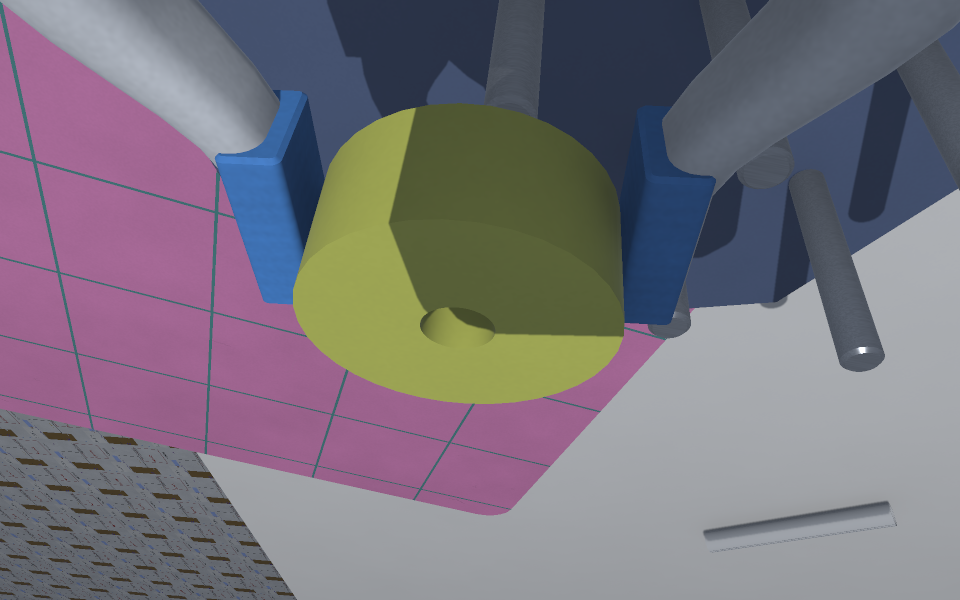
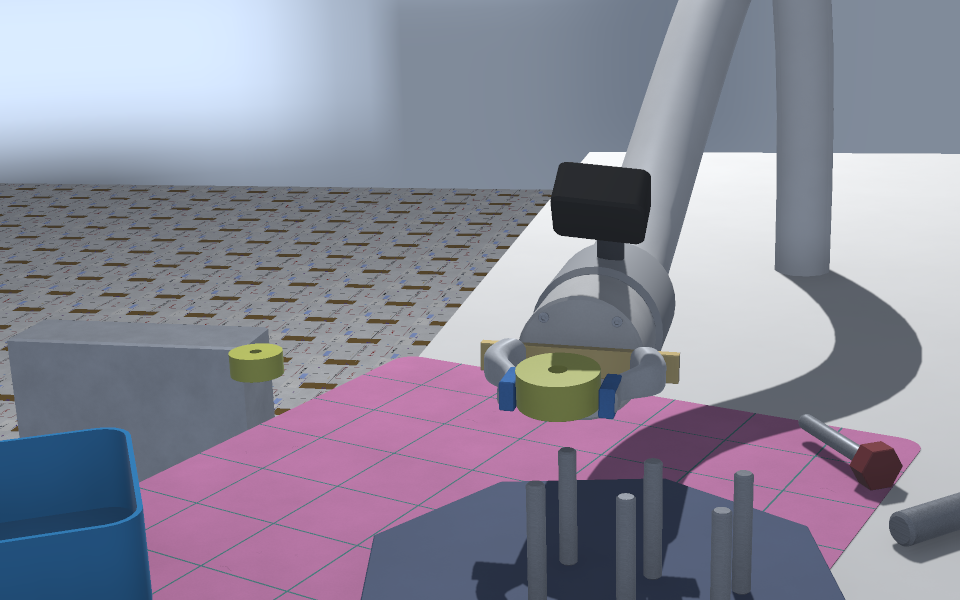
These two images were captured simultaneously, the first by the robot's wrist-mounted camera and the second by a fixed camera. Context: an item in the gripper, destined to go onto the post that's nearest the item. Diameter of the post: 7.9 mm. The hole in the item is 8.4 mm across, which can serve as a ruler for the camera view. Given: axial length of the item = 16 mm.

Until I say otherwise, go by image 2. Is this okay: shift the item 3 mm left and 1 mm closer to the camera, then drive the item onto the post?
Not yet. That move goes the wrong way. Swing the item's back end 5.1 degrees farther from the camera, pivoting on its leading end. Shift the item 3 mm right and 1 mm closer to the camera. Then guide it straight on.

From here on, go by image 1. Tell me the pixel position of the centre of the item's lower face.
[470, 219]

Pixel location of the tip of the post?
[509, 121]

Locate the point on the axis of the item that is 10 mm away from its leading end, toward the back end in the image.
[462, 284]

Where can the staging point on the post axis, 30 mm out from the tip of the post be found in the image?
[492, 279]

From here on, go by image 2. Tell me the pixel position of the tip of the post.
[567, 449]

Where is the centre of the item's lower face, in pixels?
[558, 403]

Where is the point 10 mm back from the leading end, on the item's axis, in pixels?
[558, 382]

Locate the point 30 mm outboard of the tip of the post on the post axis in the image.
[566, 383]

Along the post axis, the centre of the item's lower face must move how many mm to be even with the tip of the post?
21 mm

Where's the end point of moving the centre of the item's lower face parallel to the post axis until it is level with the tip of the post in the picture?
[559, 449]

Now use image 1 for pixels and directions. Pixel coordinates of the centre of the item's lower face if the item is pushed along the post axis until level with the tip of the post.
[485, 118]

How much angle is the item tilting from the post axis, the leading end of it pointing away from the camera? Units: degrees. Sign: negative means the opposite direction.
-5.1

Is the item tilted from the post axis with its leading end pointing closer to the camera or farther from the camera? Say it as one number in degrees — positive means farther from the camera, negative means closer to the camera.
-5.1
